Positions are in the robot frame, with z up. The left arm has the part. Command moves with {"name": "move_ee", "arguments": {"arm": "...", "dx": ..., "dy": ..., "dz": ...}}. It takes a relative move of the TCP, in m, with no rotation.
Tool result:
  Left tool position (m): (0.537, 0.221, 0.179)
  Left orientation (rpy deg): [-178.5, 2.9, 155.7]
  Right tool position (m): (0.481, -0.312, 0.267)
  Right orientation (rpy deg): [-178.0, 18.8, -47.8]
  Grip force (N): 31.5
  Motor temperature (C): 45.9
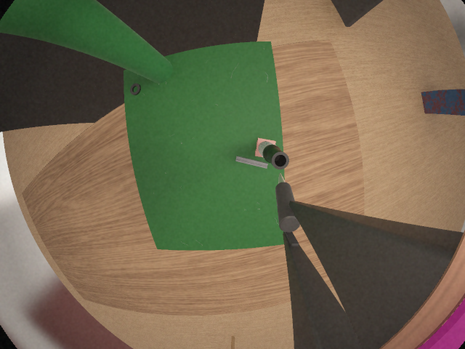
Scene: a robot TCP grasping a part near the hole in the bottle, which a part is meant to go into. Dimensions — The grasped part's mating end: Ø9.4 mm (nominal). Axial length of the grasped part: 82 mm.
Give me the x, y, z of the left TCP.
(0.537, 0.221, 0.179)

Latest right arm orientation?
[-178.0, 18.8, -47.8]
